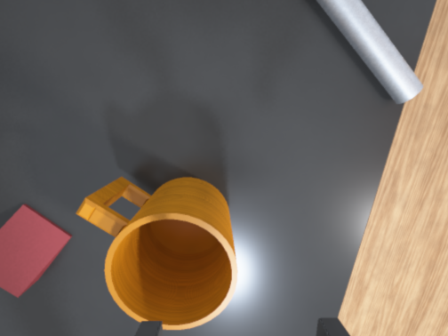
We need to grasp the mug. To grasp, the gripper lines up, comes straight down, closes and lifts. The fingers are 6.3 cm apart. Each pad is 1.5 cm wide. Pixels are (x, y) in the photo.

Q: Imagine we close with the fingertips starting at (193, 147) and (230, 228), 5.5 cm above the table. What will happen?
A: A finger hits the mug on the way in.
